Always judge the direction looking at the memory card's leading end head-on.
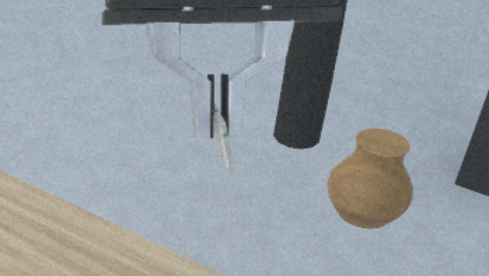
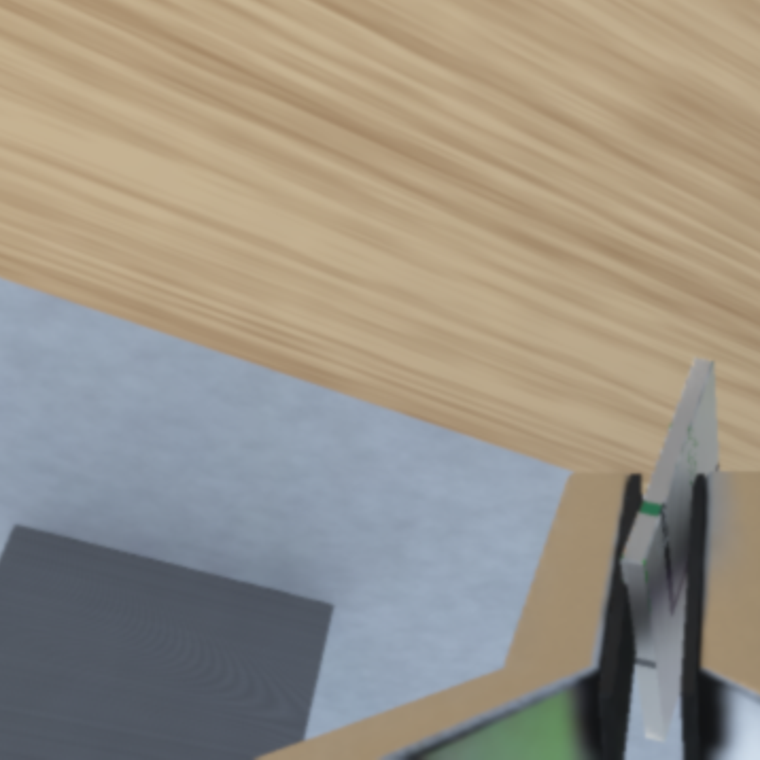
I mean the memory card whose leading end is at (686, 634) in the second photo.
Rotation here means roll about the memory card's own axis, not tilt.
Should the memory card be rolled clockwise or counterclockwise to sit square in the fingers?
clockwise
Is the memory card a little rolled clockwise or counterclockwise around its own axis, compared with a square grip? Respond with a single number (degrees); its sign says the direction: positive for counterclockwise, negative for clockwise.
14.0
